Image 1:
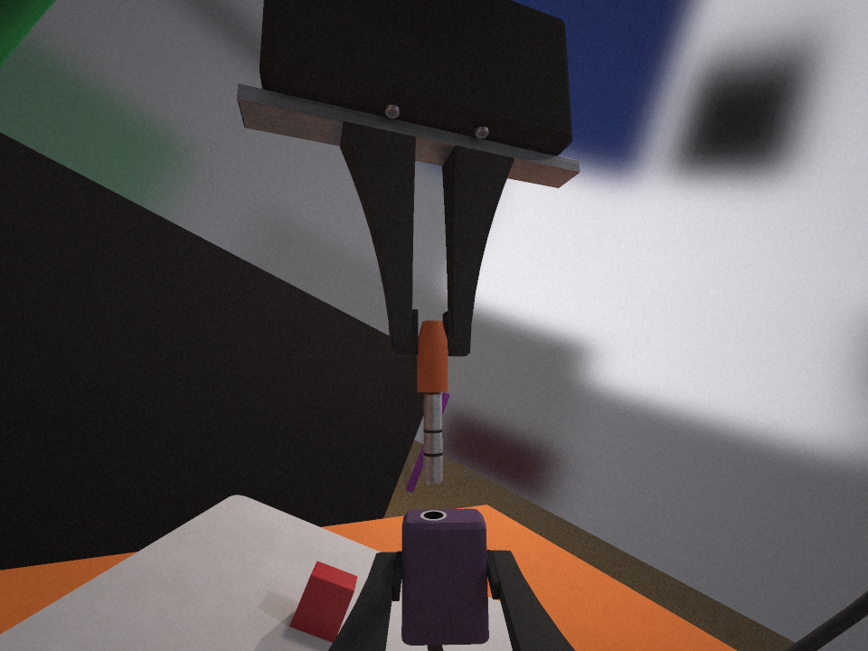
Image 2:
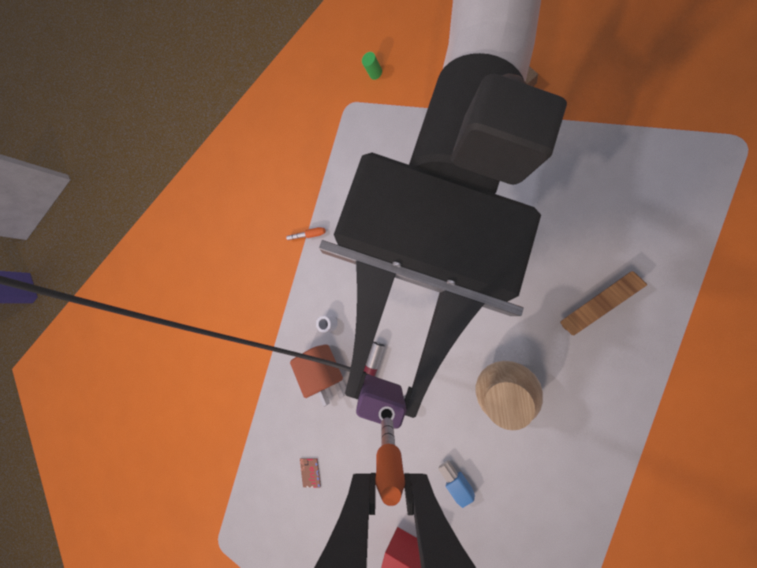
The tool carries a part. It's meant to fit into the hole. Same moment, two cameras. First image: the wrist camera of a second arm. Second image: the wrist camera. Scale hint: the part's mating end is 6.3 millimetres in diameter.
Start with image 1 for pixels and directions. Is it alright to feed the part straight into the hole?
Yes. It's lined up and straight, so guide it straight in.
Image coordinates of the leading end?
(433, 482)
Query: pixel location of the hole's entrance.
(433, 515)
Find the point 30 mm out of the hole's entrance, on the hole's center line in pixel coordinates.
(432, 422)
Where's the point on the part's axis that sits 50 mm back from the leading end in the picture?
(432, 333)
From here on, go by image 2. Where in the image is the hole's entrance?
(386, 414)
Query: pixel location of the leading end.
(387, 423)
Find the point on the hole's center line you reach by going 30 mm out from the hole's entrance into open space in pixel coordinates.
(388, 443)
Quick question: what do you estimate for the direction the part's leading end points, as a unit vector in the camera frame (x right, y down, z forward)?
[0.00, -0.02, 1.00]
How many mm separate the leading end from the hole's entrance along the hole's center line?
10.3 mm
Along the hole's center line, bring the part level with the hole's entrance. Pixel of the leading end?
(386, 414)
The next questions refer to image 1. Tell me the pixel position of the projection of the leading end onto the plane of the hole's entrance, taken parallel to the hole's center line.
(433, 515)
